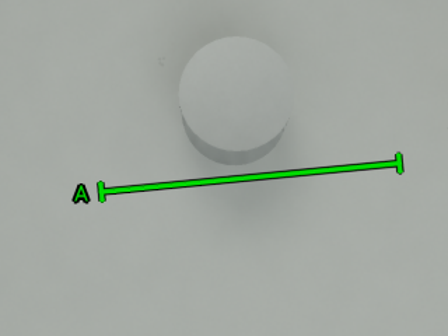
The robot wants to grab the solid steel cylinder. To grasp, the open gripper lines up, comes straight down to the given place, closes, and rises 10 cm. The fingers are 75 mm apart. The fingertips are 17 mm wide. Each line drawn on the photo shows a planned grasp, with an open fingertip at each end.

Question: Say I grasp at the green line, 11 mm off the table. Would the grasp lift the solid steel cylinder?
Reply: No.
